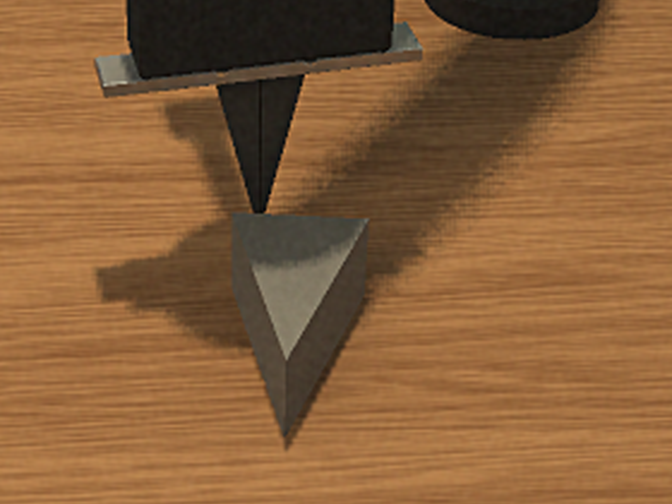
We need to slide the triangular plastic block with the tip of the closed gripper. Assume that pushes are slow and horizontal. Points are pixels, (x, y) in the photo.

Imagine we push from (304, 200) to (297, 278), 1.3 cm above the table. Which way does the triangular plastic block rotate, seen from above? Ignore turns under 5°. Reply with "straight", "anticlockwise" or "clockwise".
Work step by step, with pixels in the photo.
In the photo, it goes mostly down.
The center of mass is at (294, 299). Projected to the push's height, it's at (294, 311).
The push's line passes through the center of mass.
Pushing down, through the center of mass, slides it with almost no turn.
Answer: straight
